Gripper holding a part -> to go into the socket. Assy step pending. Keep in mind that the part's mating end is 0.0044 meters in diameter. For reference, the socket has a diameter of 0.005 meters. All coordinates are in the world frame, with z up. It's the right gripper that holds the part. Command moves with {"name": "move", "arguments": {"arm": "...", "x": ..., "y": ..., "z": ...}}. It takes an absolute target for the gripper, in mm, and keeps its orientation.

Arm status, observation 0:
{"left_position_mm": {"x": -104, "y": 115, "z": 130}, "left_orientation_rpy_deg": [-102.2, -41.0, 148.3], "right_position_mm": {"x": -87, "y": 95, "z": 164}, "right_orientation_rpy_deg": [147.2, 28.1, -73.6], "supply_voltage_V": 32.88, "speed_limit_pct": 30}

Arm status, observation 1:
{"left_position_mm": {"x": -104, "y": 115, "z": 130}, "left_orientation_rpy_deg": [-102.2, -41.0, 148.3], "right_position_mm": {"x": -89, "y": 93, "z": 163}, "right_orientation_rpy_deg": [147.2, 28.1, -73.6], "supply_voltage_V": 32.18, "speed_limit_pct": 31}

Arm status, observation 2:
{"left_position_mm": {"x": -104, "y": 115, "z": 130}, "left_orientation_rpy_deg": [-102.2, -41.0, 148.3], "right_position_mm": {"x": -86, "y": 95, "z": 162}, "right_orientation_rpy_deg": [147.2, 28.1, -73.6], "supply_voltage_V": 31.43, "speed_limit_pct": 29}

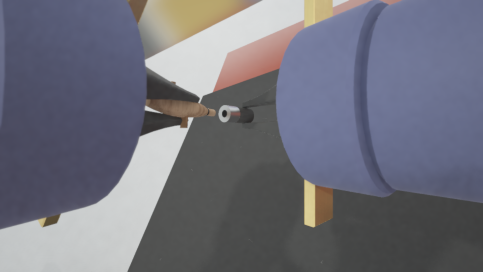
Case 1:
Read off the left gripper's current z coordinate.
130 mm
